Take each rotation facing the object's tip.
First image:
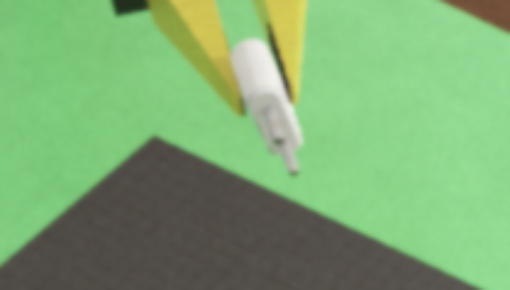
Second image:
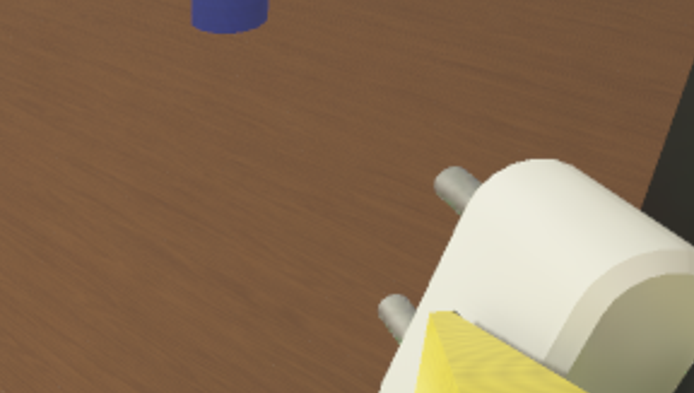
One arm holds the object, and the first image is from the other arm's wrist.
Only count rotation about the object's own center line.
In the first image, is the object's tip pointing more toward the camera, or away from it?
Toward
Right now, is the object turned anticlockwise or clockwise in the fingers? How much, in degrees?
Anticlockwise, 13 deg
